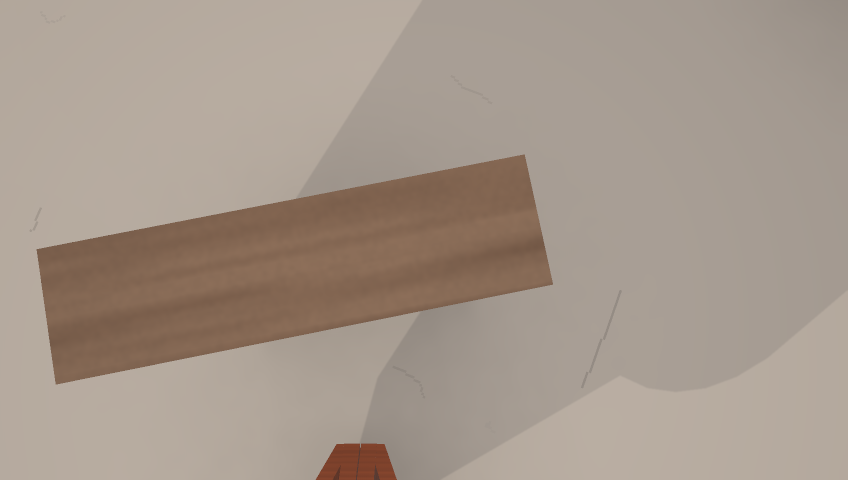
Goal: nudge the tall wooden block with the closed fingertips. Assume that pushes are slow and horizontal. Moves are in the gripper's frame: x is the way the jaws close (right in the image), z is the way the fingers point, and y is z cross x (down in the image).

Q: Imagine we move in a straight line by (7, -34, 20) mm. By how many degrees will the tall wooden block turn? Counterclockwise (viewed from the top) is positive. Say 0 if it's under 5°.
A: 32
